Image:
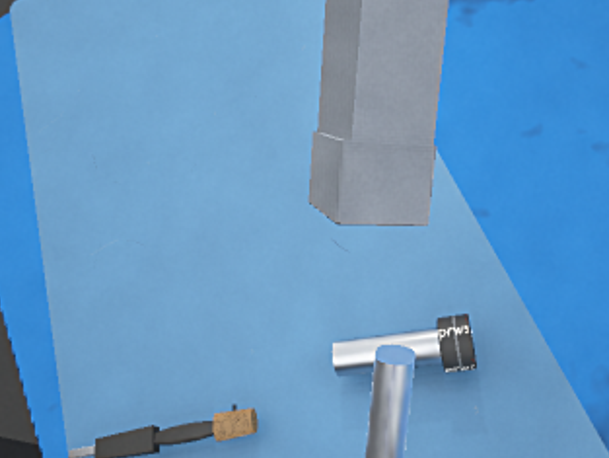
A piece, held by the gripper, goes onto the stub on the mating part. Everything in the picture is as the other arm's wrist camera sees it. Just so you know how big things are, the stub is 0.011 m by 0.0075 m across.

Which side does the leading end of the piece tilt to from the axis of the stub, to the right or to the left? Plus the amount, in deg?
0 degrees

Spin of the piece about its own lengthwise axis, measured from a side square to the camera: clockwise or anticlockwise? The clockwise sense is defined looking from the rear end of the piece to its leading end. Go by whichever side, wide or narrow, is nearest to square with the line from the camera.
Anticlockwise

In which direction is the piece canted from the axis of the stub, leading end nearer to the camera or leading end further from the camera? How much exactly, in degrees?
3 degrees further

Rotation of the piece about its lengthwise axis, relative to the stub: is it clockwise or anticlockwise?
Anticlockwise

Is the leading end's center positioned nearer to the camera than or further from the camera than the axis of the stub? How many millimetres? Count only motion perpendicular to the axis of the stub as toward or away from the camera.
0.7 mm further

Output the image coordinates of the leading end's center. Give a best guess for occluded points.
(365, 213)

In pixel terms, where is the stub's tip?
(395, 354)

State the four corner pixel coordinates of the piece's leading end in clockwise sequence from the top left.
(307, 202), (388, 204), (430, 226), (336, 225)

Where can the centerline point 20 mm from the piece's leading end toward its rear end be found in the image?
(374, 101)

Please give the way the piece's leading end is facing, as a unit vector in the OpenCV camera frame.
[-0.08, 0.97, 0.23]

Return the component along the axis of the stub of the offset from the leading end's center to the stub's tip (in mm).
25.8

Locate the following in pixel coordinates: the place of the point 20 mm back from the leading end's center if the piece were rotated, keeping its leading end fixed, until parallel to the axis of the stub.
(375, 101)
